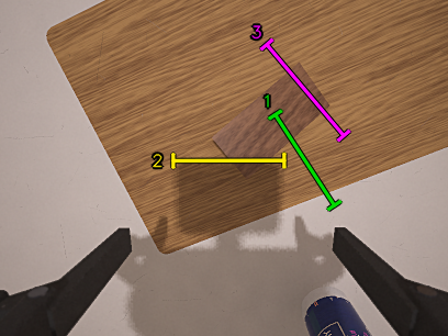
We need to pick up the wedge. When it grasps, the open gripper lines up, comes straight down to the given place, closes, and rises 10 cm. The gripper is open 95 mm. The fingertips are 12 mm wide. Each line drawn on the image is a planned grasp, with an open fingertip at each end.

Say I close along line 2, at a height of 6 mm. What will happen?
A finger catches its edge, and pushes it aside.
